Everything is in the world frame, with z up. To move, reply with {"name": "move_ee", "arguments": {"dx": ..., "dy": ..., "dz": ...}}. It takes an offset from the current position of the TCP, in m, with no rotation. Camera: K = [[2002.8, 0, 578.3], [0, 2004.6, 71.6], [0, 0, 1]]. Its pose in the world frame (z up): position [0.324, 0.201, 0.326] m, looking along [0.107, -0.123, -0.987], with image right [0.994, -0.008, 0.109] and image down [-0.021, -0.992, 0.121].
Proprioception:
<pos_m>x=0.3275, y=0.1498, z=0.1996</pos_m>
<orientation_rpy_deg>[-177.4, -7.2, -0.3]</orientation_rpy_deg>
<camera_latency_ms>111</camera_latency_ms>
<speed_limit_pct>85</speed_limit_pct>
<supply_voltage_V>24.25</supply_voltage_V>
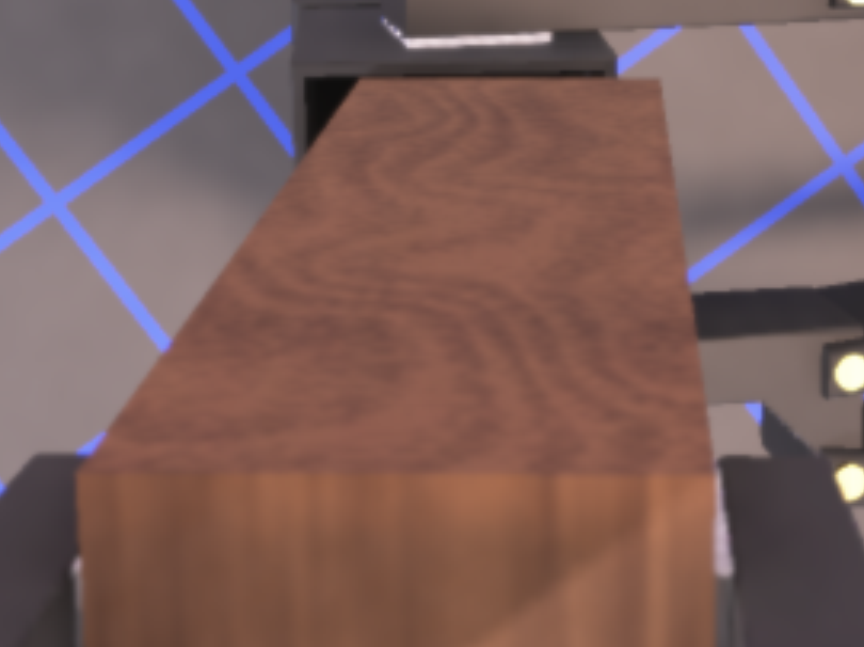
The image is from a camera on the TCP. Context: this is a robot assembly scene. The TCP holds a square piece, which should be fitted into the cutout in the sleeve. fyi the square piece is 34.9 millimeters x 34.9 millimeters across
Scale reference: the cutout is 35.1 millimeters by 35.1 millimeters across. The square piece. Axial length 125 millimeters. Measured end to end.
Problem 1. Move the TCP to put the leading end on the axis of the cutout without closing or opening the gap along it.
{"name": "move_ee", "arguments": {"dx": -0.0062, "dy": 0.0003, "dz": 0.0000}}

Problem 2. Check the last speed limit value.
85%
